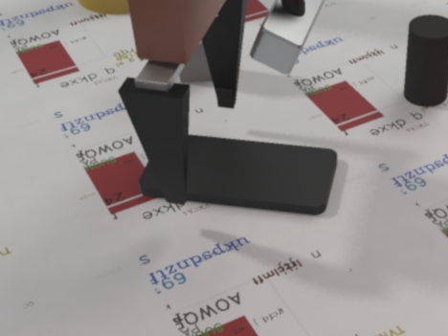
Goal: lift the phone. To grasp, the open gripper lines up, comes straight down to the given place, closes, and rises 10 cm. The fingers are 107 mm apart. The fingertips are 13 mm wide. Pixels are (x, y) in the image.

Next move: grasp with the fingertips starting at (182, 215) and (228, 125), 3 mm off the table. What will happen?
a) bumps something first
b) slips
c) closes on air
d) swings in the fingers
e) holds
e
